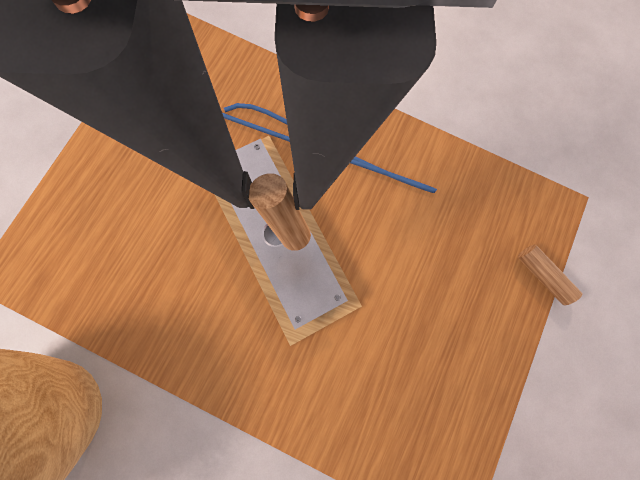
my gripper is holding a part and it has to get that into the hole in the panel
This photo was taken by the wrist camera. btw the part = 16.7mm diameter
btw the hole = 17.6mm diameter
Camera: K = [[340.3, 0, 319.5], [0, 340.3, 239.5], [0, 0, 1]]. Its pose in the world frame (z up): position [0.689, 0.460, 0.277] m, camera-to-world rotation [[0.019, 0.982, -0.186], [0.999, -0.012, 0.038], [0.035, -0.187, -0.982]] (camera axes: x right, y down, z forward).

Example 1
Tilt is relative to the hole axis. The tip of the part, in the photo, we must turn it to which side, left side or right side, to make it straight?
left

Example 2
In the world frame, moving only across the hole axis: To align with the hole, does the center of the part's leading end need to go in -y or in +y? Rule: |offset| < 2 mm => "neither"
-y

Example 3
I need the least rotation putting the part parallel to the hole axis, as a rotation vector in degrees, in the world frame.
[-12, 11, 0]

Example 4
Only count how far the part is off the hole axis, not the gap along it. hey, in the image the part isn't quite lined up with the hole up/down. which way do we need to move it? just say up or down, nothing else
up

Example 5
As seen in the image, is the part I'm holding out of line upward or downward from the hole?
downward

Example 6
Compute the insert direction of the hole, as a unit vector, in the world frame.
[0.00, 0.00, -1.00]

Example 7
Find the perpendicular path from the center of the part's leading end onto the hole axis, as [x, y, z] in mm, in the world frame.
[-16.2, -17.7, 0.0]

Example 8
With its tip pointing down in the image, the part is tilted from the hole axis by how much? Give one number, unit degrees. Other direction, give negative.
11

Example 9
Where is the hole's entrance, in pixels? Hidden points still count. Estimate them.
(275, 233)

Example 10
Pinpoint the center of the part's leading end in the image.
(295, 236)

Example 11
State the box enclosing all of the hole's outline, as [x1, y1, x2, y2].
[263, 222, 287, 245]

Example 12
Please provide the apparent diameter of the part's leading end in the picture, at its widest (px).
30 px

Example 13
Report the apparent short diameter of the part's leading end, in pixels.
27 px

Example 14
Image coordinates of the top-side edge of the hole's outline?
(275, 222)

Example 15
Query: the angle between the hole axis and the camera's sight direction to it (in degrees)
13°

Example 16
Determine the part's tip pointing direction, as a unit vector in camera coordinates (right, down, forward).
[0.17, 0.37, 0.91]

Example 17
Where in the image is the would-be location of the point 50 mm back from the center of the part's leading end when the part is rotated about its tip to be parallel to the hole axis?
(291, 211)

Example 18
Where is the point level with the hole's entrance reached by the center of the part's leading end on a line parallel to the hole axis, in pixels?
(299, 254)
